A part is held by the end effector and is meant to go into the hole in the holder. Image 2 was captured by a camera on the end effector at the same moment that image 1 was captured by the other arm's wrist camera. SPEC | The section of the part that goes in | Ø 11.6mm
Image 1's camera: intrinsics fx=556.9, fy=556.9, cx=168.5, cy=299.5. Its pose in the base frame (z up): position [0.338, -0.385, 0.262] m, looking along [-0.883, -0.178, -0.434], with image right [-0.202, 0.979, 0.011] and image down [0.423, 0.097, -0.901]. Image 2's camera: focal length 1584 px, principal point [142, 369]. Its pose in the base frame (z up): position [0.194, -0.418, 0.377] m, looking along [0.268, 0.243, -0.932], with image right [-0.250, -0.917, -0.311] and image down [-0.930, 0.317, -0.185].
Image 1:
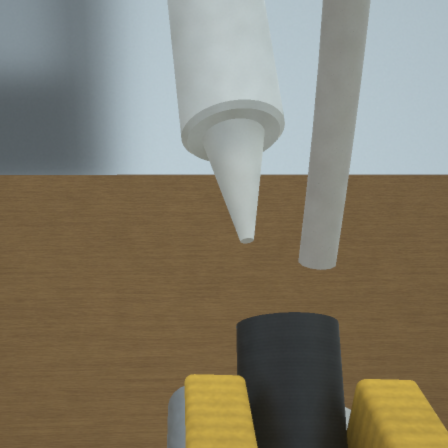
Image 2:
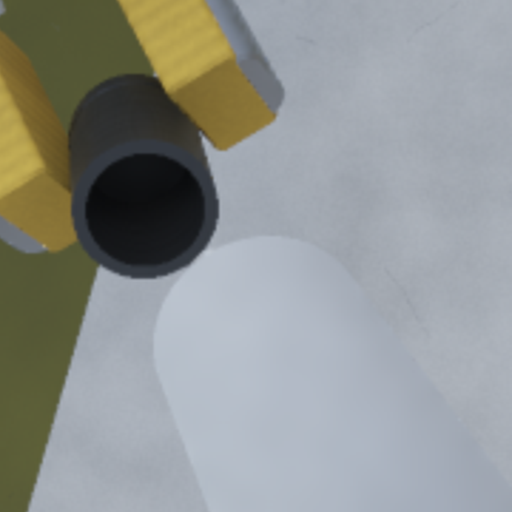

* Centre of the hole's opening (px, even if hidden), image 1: [286, 325]
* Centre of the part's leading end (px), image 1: [247, 240]
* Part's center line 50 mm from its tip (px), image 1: [216, 12]
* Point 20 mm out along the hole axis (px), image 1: [281, 212]
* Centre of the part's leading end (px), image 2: [215, 256]
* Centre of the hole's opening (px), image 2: [145, 210]
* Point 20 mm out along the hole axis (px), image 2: [156, 281]
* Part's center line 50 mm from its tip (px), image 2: [344, 490]
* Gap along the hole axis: 15.7 mm
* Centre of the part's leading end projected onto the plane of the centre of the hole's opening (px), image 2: [201, 203]
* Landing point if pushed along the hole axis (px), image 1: [249, 328]
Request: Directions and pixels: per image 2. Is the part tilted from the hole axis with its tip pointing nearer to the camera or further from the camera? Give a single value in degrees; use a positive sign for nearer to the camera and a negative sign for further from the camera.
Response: -1
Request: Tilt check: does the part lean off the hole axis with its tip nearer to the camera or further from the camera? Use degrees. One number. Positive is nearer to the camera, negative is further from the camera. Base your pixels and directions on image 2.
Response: -1
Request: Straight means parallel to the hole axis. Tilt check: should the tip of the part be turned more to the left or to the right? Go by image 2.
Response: right
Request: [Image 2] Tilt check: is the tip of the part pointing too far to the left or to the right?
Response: left
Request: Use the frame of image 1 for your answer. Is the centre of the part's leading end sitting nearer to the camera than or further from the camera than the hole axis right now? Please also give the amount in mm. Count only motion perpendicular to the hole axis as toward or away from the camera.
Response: Further, 1.6 mm
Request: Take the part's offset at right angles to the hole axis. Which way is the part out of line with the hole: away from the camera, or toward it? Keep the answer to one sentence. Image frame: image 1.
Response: It is out of line away from the camera.
